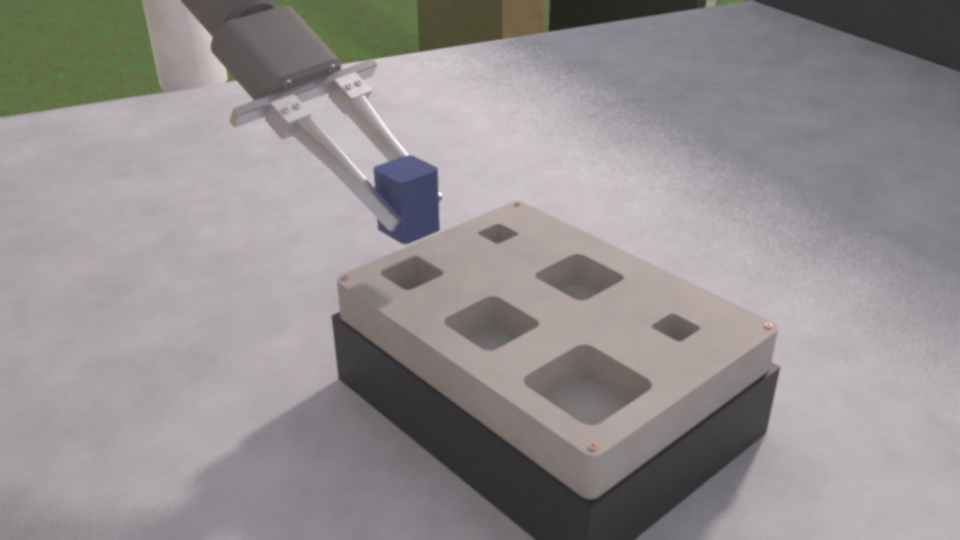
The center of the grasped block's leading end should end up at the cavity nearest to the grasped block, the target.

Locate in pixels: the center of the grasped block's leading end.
(408,229)

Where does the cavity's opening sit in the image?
(411,272)

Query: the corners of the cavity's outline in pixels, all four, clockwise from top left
(377,271), (415,254), (445,273), (407,290)

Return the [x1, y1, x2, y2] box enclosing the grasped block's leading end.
[375, 213, 442, 245]

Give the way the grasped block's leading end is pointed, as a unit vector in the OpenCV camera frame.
[0.01, 0.86, 0.52]

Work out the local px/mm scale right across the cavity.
1.7

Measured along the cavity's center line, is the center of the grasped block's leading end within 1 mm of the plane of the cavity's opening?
No

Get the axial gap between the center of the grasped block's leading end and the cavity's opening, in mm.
27.9 mm

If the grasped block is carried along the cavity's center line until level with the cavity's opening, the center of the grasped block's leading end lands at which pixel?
(411,269)

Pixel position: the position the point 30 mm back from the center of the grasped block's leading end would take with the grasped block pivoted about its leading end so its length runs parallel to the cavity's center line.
(406,182)

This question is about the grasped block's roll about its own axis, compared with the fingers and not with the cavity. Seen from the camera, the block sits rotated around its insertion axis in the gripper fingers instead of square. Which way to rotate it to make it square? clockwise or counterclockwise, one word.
counterclockwise

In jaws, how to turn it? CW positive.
-8.8°

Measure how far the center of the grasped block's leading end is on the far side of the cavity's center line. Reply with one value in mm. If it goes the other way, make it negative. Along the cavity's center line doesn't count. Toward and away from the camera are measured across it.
2.7
